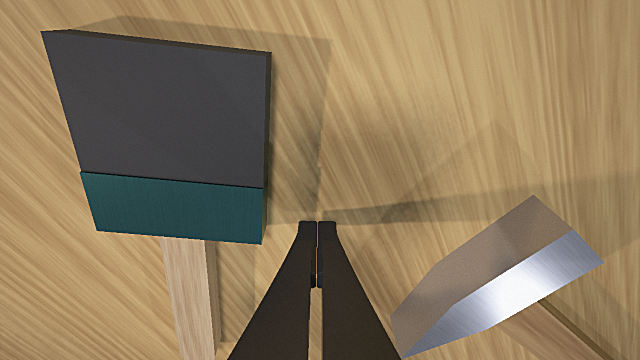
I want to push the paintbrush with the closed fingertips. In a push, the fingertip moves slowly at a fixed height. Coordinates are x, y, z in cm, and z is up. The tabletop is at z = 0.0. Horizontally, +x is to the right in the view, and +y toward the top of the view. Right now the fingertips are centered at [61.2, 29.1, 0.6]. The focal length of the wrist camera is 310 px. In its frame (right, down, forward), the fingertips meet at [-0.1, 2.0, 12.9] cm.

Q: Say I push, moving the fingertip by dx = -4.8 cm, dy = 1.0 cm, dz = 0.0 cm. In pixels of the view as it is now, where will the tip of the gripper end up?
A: [198, 207]

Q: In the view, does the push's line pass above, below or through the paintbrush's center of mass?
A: Through it

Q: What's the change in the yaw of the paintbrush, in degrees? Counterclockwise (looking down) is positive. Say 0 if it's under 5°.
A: 0

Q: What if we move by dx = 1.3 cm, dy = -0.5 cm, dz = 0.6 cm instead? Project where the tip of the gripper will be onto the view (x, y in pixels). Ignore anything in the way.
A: [348, 246]

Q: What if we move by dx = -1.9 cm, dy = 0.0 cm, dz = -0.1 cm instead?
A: [272, 226]

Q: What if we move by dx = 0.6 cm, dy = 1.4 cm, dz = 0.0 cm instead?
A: [331, 198]

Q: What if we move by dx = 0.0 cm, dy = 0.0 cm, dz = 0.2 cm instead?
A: [317, 230]
